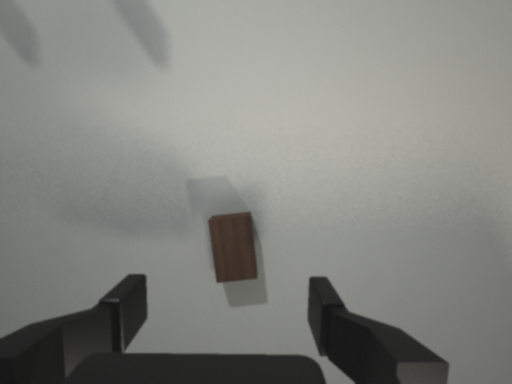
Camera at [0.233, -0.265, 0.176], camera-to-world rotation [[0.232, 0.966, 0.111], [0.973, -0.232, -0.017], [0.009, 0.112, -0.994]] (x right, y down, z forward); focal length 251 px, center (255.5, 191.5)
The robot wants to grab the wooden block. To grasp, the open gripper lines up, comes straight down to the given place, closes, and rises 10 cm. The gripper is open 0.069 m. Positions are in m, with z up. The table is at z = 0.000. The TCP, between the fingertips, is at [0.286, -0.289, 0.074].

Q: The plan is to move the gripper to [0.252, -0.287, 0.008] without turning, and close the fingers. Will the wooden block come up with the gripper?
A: No.

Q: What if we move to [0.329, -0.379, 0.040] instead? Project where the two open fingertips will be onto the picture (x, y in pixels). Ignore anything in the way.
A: [45, 368] and [163, 369]

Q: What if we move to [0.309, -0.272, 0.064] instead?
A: [204, 322] and [348, 324]

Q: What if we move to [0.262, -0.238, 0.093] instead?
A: [248, 226] and [450, 229]

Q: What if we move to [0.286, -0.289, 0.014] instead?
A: [185, 249] and [288, 251]

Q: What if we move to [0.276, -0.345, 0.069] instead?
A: [26, 298] and [181, 300]

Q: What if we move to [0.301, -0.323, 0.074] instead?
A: [82, 345] and [240, 347]
